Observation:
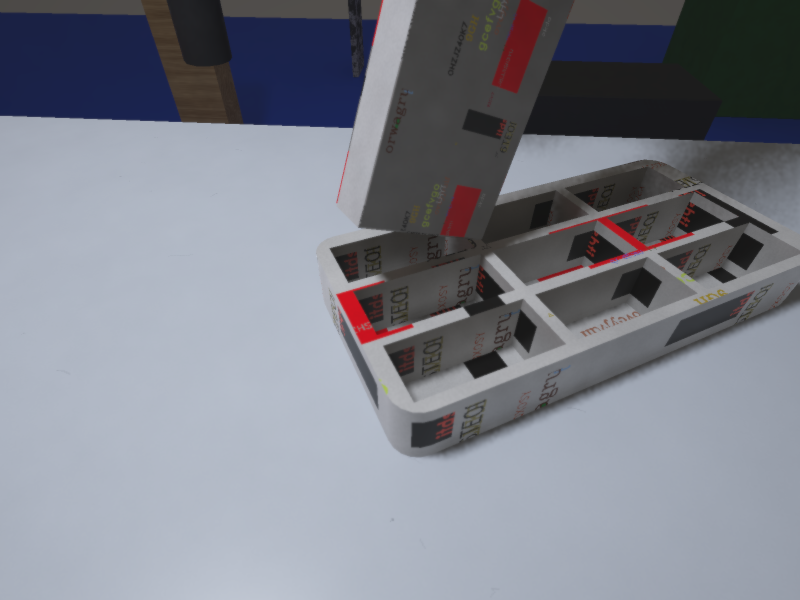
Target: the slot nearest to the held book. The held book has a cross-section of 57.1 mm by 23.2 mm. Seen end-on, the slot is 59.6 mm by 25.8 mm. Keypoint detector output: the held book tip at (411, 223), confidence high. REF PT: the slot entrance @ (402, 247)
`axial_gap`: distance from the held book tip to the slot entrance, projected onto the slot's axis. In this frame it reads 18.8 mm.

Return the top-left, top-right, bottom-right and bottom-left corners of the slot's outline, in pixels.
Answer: (329, 248), (447, 217), (474, 247), (348, 283)
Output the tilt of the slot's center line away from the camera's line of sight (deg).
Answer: 53
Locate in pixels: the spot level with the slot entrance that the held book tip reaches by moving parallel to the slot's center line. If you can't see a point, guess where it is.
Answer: (410, 260)
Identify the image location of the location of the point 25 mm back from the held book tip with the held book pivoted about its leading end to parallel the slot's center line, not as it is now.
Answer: (412, 165)
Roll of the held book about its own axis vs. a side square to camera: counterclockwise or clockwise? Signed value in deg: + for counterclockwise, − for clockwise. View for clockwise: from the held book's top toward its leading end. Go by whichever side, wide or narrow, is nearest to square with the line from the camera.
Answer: 35
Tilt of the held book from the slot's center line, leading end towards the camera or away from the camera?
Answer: Towards
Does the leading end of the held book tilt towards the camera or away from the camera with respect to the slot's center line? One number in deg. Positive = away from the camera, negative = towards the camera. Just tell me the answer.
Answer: -17
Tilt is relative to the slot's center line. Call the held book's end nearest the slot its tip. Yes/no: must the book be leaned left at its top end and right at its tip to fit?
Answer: yes
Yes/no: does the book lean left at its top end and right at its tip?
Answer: no
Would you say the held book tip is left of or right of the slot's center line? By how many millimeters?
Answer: 3.8 mm right
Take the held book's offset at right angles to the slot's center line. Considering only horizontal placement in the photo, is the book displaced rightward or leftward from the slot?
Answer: It's displaced rightward.
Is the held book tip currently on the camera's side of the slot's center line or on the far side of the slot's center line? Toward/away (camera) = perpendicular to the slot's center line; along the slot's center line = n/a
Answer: Camera's side
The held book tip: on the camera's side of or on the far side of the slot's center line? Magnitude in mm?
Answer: 9.2 mm to the camera's side
